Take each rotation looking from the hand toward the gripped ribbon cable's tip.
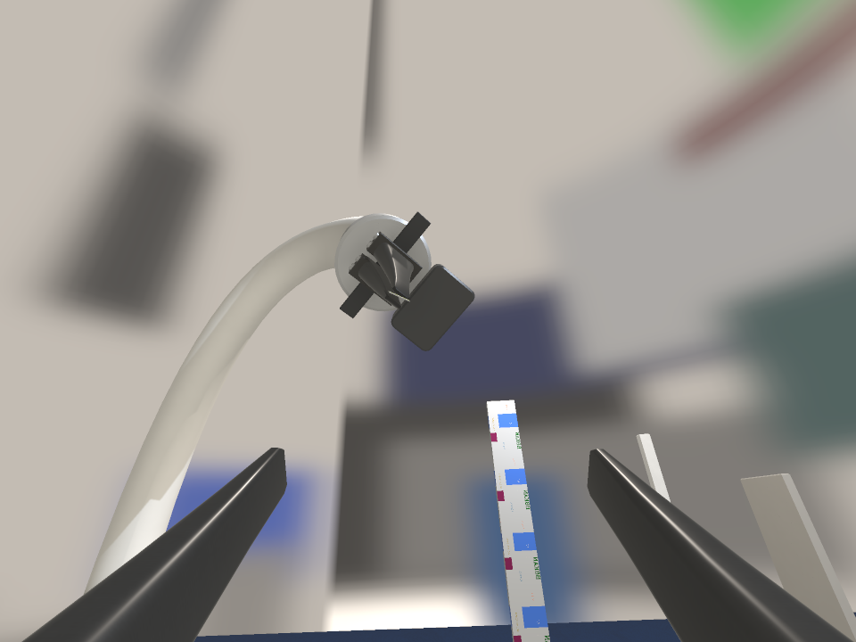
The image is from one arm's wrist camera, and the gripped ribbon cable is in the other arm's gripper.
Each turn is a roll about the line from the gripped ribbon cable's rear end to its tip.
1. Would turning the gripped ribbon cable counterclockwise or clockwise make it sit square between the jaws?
counterclockwise

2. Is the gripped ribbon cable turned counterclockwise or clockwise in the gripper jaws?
clockwise

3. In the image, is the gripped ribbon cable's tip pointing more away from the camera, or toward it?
toward
